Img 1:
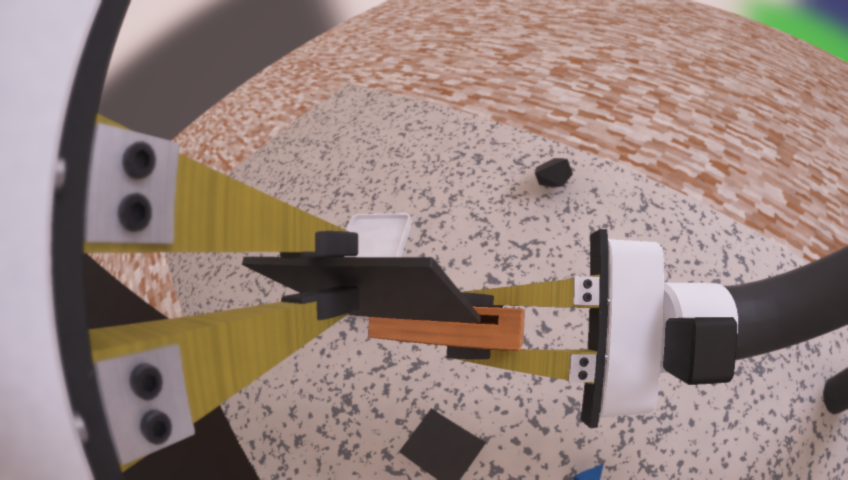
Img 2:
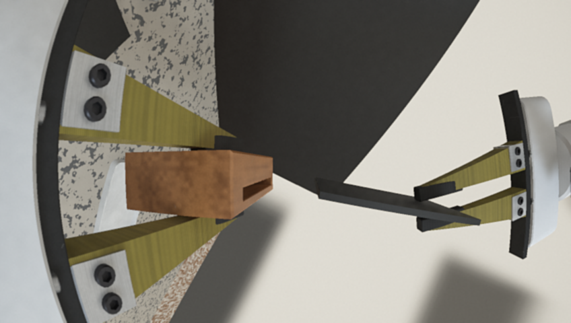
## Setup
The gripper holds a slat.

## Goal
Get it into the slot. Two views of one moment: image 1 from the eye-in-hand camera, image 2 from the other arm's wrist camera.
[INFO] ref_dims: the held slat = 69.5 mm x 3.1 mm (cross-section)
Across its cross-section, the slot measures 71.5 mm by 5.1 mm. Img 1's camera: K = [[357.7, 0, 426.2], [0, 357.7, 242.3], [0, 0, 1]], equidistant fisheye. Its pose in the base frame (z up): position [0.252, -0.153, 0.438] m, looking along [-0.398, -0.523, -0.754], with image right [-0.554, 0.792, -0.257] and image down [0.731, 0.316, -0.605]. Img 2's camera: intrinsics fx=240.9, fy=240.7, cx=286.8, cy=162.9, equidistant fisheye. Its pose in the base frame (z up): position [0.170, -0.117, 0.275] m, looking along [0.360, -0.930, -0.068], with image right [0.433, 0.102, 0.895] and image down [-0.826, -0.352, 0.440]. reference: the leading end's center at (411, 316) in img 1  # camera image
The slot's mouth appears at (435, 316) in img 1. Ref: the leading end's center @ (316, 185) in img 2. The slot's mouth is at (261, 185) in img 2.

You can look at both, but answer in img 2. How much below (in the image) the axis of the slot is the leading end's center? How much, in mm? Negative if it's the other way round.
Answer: -0.6

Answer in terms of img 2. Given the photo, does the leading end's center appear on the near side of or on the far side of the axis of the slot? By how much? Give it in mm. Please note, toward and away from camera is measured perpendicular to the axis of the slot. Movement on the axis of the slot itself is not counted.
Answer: 4.1 mm to the far side

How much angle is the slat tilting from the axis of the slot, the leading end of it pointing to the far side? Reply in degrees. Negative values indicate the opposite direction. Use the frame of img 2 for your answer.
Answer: -1

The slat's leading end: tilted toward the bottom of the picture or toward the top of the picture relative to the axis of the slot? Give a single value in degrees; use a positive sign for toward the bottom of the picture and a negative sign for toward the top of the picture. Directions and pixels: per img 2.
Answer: -11

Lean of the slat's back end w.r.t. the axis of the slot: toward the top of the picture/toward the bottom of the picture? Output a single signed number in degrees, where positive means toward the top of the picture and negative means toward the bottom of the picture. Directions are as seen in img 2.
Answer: -11
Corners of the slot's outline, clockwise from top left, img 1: (379, 307), (498, 315), (497, 324), (378, 316)
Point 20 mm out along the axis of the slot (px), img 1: (424, 316)
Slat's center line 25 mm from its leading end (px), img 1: (391, 305)
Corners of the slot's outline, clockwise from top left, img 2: (242, 187), (271, 177), (271, 184), (243, 200)
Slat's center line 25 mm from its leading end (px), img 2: (360, 193)
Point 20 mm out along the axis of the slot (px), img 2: (299, 186)
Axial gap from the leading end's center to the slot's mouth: 28.9 mm
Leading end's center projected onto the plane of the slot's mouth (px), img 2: (262, 184)
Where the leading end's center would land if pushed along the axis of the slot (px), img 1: (428, 316)

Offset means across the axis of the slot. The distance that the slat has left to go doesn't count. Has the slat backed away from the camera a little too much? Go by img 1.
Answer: Yes

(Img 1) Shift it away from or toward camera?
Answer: Toward
